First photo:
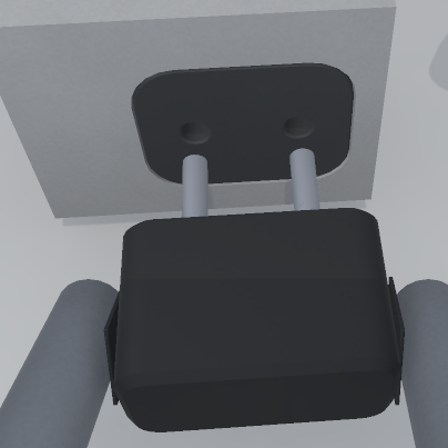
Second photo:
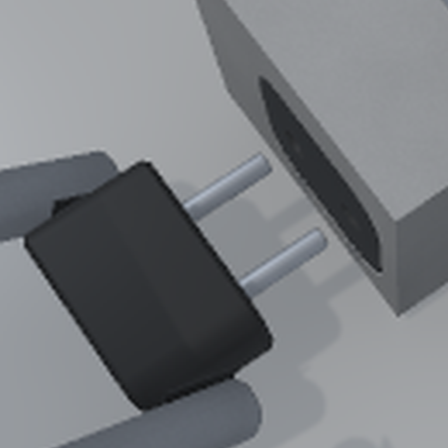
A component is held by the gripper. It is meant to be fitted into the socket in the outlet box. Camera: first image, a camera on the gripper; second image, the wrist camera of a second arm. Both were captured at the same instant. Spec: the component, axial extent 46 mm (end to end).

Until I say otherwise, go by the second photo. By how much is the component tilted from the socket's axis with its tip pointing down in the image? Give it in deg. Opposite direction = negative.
0
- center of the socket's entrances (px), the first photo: (246, 130)
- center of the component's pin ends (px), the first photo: (248, 157)
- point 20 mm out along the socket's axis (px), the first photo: (250, 219)
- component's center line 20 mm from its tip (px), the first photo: (253, 251)
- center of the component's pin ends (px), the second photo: (294, 198)
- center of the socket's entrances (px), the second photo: (321, 180)
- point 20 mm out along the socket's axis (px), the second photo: (235, 237)
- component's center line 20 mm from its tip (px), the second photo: (207, 256)
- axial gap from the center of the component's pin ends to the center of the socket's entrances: 6.3 mm
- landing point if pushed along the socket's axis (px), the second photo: (322, 180)
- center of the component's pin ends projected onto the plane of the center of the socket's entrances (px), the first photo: (247, 130)
